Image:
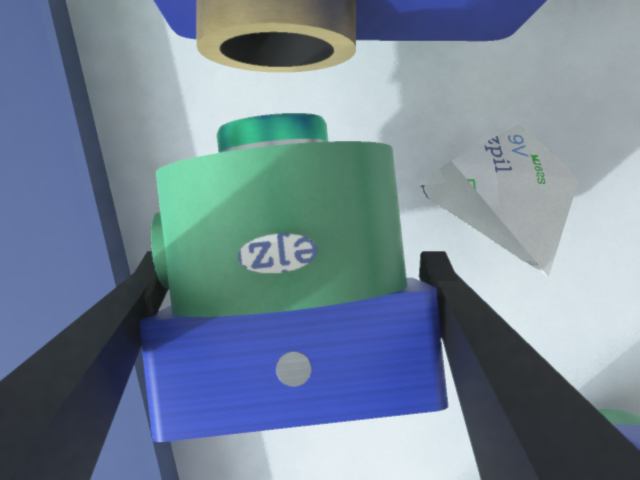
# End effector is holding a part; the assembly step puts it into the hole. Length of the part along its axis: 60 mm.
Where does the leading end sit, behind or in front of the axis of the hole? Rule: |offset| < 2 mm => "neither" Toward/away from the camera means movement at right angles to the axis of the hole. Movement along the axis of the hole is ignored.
neither
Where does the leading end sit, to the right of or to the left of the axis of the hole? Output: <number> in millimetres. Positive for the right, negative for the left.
-1.3
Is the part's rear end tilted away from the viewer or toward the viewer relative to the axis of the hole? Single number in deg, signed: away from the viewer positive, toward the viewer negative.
0
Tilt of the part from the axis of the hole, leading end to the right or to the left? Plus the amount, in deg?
6 deg left
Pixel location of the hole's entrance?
(277, 51)
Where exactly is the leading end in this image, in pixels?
(271, 124)
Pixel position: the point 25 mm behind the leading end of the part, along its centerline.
(284, 240)
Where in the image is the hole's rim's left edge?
(219, 49)
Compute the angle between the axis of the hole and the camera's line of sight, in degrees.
73
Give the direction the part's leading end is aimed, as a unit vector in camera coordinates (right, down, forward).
[-0.11, -0.99, -0.02]
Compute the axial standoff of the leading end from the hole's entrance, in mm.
15.3
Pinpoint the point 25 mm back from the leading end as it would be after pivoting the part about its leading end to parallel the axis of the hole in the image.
(271, 241)
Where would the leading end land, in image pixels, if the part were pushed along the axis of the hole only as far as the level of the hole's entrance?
(271, 53)
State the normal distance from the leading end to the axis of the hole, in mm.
1.9
